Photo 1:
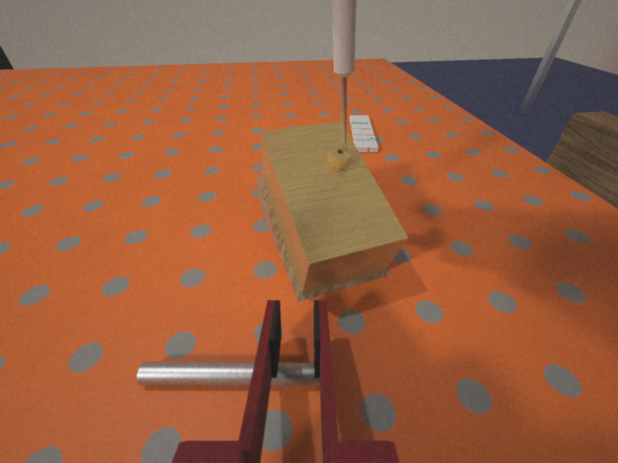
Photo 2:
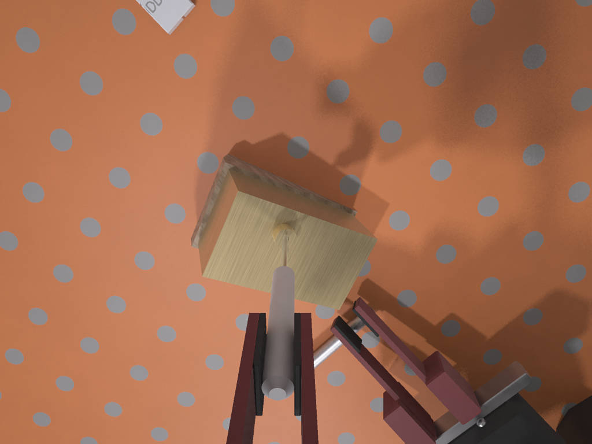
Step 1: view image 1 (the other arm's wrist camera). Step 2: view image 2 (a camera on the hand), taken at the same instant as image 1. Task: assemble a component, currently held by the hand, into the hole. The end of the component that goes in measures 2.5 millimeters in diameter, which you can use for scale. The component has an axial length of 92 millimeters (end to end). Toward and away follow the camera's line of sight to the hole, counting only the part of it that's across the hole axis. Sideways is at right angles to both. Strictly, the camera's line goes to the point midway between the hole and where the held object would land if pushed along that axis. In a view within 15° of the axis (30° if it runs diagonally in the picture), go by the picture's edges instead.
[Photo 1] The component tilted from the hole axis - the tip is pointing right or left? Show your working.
Tip at (343, 149)
50 mm back along its center line: (344, 26)
If it were straight, that would be at (373, 38)
The difference has a component of 31.6 px left
At about 2.83 px/mm, that's 31.6 / 2.83 = 11.2 mm
Its back end leans asin(11.2 / 50) = 13° that way, so its tip points right
=> Right
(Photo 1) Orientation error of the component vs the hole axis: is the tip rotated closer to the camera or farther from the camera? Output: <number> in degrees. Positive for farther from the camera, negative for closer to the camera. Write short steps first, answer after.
If it were straight, the component would be seen about 49° from end-on
It's seen about 59° from end-on
Its back end leans 59 - 49 = 10° farther from the camera, so its tip points closer to the camera
=> -10
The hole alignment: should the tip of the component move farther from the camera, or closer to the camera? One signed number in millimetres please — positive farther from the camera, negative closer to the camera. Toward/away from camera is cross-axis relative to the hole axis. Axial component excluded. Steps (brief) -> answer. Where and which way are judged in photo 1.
Photo 1: tip at (343, 149), hole at (340, 151)
Photo 2: tip at (285, 235), hole at (285, 239)
Let g be the gap along the axis, d the offset away from photo 1's camera, and s the offset to the right in photo 1
s ≈ 1.2 mm
In photo 1 it looks 1.4 mm out along the axis: 0.75 g + 0.66 d = 1.4
In photo 2 it looks -1.7 mm out along the axis: 0.5 g - 0.86 d - 0.1 s = -1.7
Solving: g = 0.2 mm, d = 1.9 mm
=> -1.9
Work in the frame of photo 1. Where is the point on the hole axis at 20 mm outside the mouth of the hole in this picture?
(349, 115)
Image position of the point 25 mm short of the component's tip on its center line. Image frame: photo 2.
(284, 261)
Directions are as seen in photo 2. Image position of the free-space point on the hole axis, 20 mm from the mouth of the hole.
(297, 260)
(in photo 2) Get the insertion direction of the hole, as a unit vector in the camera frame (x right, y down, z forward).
[-0.27, -0.40, 0.88]
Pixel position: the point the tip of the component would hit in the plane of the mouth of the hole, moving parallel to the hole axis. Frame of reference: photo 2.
(285, 234)
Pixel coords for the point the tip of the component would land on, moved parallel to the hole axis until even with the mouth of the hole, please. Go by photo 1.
(343, 149)
